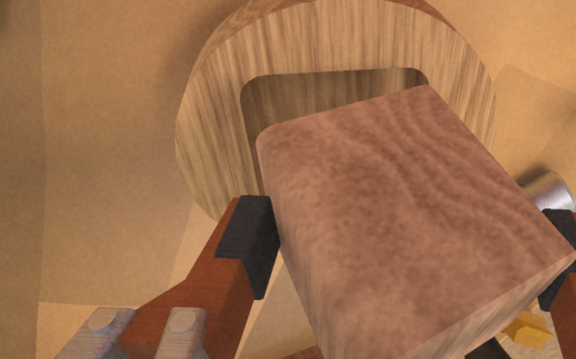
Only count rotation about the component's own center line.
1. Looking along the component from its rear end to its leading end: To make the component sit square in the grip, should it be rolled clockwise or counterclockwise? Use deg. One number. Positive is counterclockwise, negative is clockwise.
7
